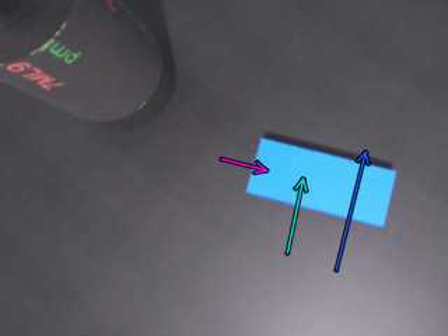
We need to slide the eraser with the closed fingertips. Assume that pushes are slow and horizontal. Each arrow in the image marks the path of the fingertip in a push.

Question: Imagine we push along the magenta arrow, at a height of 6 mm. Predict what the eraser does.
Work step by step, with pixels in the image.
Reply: The push goes from [221, 158] to [266, 170].
In the image, it goes mostly right.
The center of mass is at [322, 183].
The push's line passes through the center of mass.
Pushing right, through the center of mass, slides it with almost no turn.
Answer: It slides along with almost no turn.
